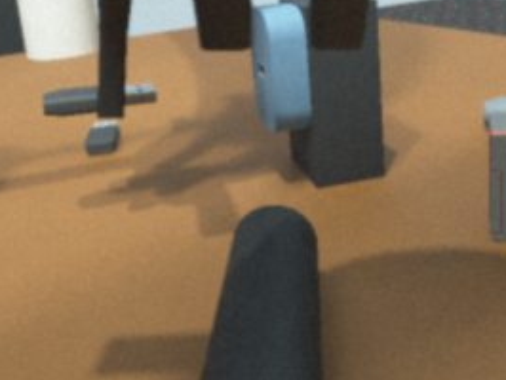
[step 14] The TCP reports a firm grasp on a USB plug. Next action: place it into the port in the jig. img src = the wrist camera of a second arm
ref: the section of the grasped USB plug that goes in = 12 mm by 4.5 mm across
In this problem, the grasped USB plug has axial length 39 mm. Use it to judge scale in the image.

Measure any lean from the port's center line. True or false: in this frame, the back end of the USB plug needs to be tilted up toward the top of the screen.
False

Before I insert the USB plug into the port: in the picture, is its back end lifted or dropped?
Lifted

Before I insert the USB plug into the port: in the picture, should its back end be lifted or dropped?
Dropped

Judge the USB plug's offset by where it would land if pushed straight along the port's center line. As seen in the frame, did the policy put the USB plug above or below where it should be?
Below

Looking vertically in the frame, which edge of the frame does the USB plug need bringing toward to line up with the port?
The top edge

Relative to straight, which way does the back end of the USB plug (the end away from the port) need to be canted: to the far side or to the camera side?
Far side

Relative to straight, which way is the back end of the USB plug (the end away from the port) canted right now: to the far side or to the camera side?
Camera side
